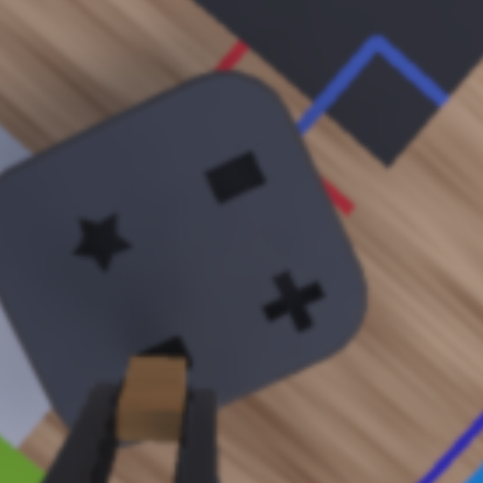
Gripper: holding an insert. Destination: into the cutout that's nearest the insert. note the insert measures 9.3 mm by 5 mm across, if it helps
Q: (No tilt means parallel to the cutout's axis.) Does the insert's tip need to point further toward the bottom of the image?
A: Yes

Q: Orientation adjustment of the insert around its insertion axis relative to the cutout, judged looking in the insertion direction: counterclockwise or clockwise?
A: counterclockwise
